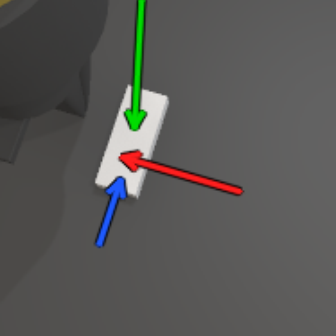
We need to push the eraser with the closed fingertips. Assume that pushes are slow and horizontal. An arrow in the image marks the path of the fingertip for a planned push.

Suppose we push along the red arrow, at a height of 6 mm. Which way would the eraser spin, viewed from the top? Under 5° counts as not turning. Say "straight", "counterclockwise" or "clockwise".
clockwise
